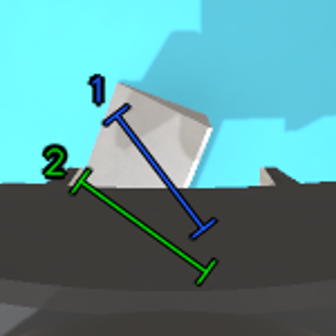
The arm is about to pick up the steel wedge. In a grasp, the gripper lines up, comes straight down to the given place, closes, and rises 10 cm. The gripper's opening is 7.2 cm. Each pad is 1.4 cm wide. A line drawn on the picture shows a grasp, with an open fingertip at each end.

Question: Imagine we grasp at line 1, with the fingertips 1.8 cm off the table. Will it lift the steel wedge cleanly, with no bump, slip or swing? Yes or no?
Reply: No
